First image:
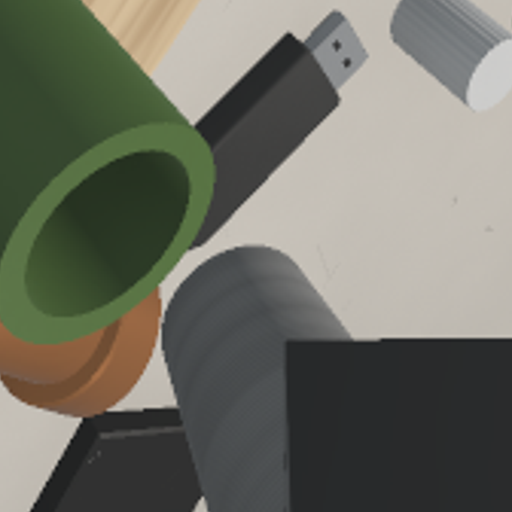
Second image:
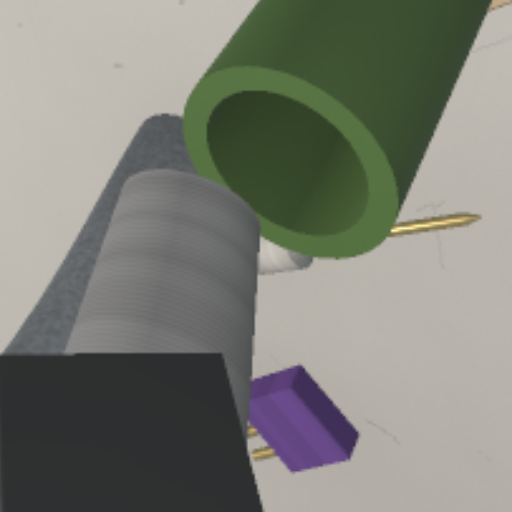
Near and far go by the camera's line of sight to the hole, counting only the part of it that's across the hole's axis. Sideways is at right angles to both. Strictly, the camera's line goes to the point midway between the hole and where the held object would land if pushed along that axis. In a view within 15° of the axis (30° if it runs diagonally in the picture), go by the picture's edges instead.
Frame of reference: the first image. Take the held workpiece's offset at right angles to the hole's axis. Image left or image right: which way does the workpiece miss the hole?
Image right

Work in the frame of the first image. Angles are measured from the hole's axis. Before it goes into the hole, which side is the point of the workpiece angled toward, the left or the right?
It's angled toward the right.

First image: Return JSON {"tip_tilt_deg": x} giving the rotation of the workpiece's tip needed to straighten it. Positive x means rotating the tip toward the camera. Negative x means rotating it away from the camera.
{"tip_tilt_deg": 19}

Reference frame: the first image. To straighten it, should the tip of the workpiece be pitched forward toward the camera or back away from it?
The tip should be pitched forward toward the camera.

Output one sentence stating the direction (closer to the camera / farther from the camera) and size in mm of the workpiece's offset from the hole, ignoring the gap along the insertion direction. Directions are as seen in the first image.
The workpiece is 3 mm farther from the camera.
